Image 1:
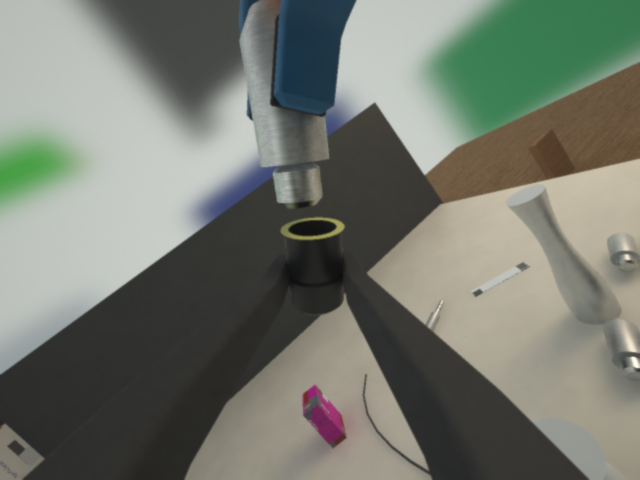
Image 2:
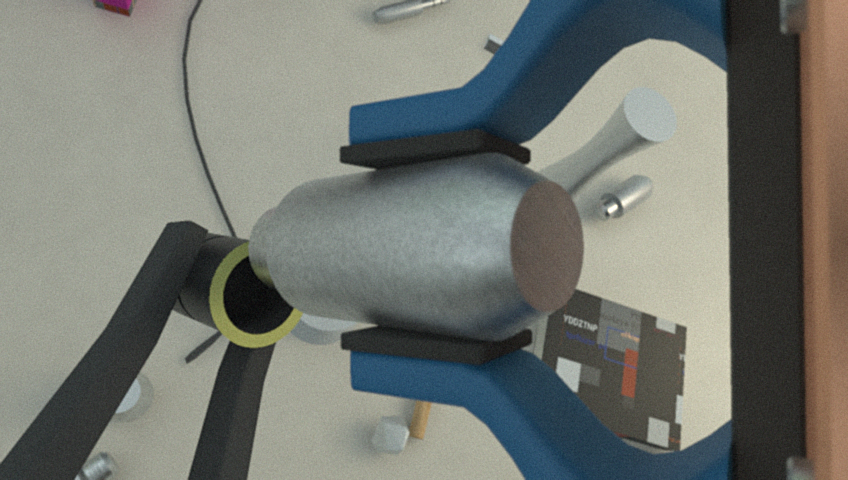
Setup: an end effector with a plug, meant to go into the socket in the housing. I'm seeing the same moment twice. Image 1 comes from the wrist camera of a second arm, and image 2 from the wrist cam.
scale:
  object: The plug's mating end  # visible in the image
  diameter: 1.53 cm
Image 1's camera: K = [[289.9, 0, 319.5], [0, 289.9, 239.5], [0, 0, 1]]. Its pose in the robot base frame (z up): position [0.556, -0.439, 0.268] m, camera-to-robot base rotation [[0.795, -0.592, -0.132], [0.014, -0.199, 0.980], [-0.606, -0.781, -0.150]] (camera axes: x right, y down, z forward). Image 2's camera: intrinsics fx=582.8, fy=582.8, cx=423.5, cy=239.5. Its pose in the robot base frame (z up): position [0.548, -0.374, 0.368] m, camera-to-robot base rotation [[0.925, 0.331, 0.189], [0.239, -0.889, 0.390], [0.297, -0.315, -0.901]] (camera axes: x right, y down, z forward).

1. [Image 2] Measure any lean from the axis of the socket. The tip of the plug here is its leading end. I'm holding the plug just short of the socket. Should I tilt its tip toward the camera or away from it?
Toward the camera.
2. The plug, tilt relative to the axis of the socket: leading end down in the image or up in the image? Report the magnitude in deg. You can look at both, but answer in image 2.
down, 6°
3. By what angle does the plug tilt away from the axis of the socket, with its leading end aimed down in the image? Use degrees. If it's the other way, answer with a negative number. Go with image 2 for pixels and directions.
6
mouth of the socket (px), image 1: (312, 227)
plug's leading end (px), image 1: (301, 205)
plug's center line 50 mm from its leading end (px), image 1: (277, 34)
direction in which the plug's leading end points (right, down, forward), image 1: [0.11, 0.95, 0.29]
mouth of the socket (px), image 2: (262, 293)
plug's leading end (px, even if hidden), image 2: (281, 248)
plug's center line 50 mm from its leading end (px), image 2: (507, 246)
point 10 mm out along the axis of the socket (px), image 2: (292, 301)
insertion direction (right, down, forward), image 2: [-0.71, -0.09, 0.70]
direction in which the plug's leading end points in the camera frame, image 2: [-0.70, 0.01, 0.71]
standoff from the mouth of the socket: 5.4 mm
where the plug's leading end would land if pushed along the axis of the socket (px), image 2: (266, 245)
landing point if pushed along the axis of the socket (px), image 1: (302, 220)
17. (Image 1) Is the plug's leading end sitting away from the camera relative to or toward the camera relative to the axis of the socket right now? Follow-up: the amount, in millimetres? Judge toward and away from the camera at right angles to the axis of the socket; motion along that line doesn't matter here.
away, 8.3 mm
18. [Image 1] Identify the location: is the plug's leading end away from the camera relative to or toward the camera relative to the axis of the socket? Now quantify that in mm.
away, 8.3 mm
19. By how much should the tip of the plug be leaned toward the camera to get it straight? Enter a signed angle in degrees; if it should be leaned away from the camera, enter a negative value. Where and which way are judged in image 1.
-5°
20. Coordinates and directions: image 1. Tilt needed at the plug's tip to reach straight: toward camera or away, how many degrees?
Away, 5°
